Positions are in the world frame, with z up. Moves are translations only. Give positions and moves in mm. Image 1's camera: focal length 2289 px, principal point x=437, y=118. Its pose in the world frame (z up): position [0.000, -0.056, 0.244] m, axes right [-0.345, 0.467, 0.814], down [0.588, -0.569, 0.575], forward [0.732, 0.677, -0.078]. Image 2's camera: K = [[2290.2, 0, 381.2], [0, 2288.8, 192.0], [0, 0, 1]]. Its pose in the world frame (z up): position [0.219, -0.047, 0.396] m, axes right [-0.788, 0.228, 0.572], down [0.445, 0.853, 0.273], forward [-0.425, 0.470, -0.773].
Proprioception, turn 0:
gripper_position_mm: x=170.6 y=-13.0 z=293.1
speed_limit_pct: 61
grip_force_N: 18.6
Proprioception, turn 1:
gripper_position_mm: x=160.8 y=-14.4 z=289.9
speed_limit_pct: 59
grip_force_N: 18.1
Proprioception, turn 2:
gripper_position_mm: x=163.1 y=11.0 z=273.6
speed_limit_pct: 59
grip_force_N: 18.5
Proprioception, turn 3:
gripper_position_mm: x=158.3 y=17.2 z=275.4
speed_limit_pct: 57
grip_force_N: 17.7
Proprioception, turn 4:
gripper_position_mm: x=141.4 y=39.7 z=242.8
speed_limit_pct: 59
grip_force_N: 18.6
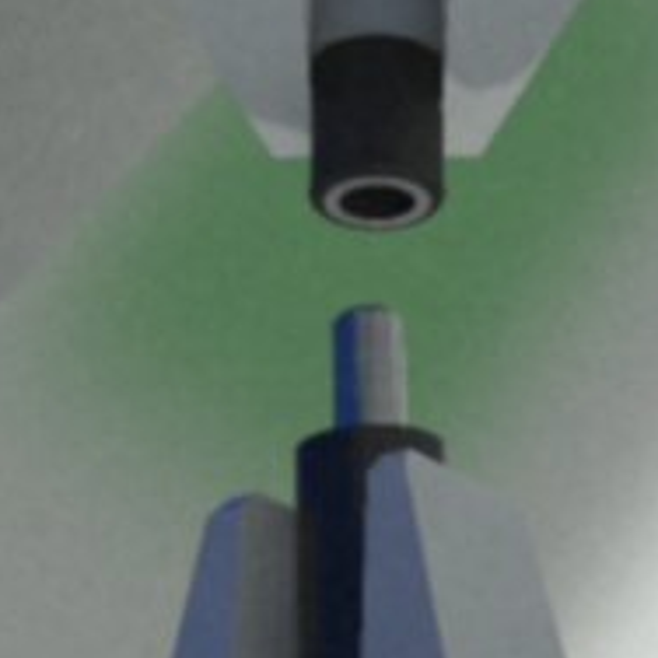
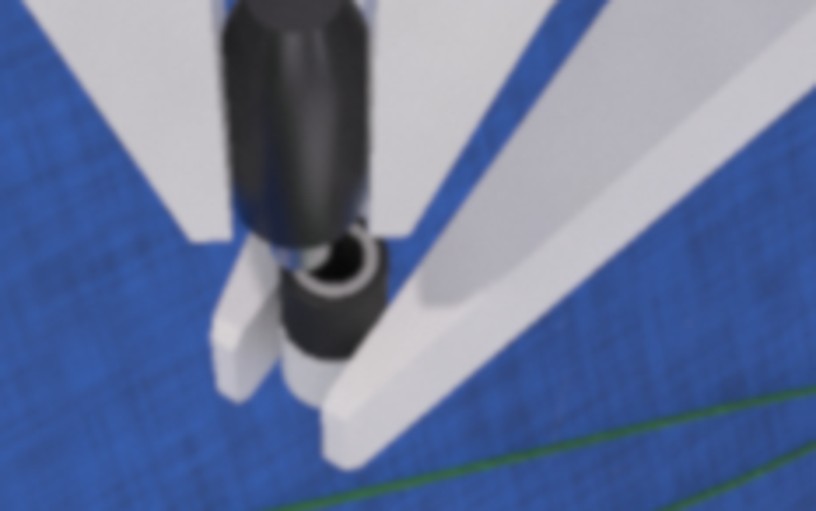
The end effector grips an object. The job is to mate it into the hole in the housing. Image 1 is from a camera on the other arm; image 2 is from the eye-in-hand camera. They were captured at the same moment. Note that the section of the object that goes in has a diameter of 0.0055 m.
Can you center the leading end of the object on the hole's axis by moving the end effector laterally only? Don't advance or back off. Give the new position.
x=137.2 y=38.9 z=242.6
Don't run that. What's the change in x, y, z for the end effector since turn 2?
x=-21.7 y=28.7 z=-30.8
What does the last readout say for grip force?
18.6 N
